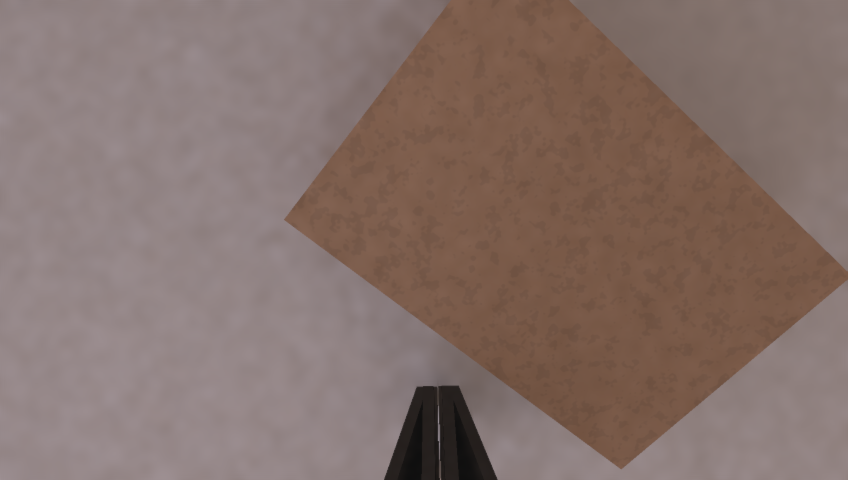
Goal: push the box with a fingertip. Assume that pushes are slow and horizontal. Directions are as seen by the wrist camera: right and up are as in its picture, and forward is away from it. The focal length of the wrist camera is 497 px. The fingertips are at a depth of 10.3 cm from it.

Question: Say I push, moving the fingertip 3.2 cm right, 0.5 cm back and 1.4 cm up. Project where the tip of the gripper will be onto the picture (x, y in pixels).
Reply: [603, 356]

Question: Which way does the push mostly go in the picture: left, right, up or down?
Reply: right

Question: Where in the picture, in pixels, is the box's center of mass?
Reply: [555, 228]

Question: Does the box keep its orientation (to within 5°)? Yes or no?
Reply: No
